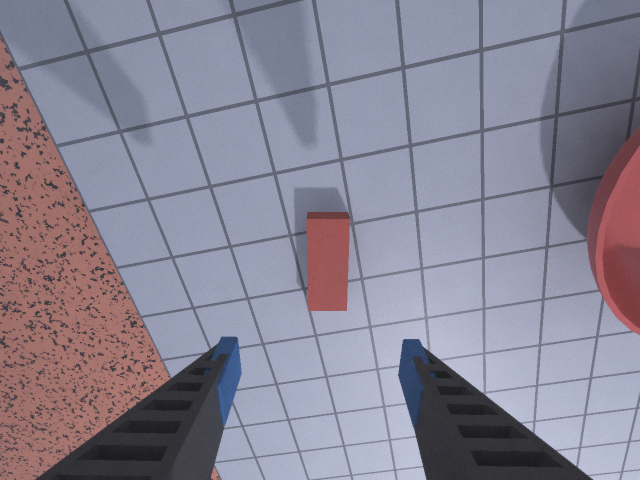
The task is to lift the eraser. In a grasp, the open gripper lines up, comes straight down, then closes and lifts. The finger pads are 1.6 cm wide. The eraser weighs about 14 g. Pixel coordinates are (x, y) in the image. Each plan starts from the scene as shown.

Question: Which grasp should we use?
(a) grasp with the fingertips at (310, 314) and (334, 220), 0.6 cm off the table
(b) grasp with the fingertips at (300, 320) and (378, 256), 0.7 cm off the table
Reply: (b)

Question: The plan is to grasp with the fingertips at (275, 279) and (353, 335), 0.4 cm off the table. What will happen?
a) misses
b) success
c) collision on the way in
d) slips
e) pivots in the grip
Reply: d

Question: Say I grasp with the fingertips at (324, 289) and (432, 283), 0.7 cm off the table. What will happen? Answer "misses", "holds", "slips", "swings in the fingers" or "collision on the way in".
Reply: collision on the way in

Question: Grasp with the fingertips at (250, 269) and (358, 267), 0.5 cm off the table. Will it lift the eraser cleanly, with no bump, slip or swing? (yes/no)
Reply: yes

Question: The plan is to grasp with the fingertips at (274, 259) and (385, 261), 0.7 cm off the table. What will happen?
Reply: It's held firmly, and lifts cleanly.

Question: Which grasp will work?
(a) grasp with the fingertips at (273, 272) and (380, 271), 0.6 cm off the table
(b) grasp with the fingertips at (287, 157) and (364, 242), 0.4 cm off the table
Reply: (a)
